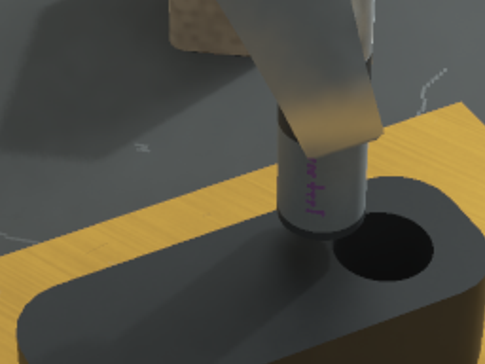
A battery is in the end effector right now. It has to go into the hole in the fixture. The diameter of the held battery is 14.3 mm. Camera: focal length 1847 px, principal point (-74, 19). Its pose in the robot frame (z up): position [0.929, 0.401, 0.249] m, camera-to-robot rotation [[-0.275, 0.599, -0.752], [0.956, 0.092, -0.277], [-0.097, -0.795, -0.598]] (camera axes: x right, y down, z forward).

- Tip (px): (320, 211)
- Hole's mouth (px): (382, 246)
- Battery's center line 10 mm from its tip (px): (321, 167)
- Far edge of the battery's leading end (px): (323, 182)
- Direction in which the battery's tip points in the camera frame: [0.11, 0.79, 0.61]
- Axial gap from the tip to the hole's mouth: 4 mm
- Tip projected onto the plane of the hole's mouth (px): (319, 231)

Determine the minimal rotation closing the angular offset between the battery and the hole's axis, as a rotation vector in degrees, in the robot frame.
[-1, -1, 0]

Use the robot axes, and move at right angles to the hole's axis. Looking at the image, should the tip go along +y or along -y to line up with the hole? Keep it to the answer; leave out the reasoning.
+y

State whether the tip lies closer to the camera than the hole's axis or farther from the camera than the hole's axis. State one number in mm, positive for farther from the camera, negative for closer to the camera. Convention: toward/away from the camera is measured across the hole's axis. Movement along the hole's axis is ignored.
2

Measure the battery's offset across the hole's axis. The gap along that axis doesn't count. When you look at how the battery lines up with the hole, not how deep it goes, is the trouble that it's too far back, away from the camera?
Yes
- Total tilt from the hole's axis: 1°
